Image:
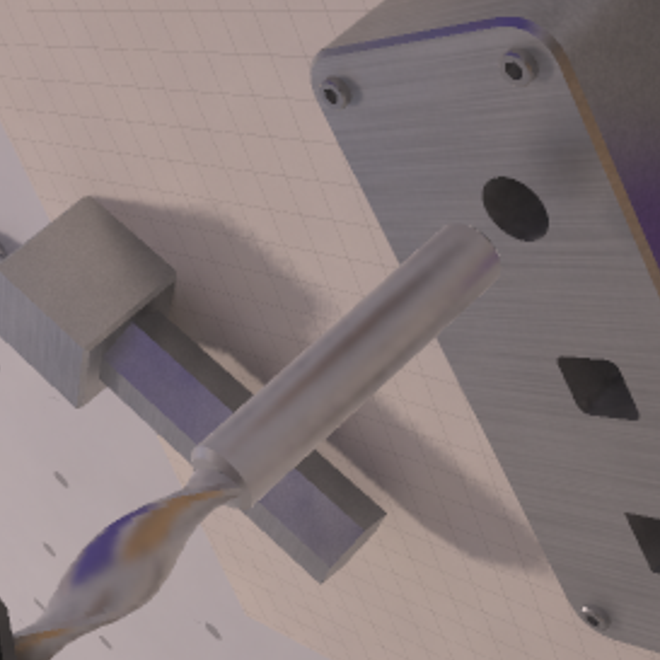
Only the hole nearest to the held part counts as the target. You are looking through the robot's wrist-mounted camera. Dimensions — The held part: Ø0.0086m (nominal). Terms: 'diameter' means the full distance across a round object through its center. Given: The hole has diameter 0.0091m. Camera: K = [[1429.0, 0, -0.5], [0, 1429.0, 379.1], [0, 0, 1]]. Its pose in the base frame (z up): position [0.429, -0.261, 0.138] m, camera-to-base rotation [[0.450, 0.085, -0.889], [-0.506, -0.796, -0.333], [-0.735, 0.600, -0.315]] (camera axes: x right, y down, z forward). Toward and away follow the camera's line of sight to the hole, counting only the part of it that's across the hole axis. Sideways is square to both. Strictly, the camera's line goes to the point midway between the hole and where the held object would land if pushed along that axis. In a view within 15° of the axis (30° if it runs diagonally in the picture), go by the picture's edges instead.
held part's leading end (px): (474,249)
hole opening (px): (514,209)
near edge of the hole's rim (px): (533,192)
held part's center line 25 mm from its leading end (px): (330,380)
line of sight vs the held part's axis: 54.5 deg
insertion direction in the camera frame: [0.74, -0.60, 0.32]
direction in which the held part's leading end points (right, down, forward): [0.74, -0.60, 0.32]
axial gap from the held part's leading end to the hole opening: 9 mm
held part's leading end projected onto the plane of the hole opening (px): (520,207)
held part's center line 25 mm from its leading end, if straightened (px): (330,380)
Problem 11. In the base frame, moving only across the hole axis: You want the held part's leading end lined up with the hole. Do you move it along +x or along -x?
-x
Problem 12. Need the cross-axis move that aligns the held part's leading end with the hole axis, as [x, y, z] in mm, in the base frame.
[-0.9, -0.2, 0.0]
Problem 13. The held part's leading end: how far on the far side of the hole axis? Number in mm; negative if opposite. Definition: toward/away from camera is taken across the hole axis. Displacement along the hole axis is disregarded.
-1
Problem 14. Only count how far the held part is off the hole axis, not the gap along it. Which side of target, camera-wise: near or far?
Near.
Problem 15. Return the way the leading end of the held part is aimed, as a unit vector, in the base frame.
[0.00, 0.00, -1.00]
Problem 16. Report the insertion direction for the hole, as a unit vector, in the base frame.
[0.00, 0.00, -1.00]
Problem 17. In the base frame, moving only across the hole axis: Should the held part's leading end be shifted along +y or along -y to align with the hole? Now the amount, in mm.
0 mm
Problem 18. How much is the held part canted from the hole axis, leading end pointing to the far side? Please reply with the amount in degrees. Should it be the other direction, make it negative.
0.0
